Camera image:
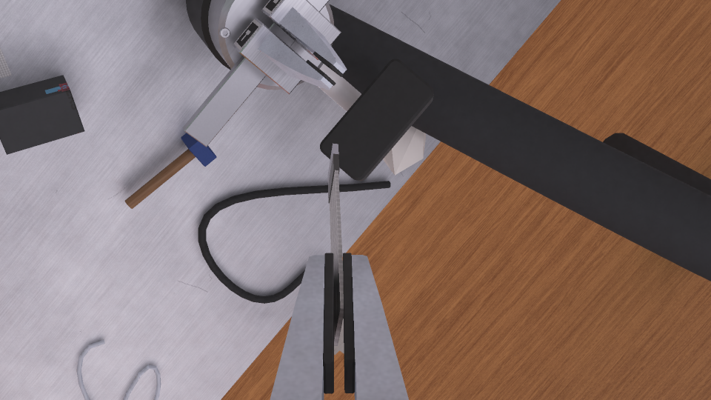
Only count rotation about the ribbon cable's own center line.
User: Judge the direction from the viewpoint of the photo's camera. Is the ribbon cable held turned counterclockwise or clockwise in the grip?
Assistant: Clockwise

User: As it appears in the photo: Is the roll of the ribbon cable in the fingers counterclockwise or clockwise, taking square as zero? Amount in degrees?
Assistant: Clockwise, 8 degrees

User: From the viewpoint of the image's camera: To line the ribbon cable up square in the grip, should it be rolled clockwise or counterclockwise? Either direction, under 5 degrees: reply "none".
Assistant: Counterclockwise
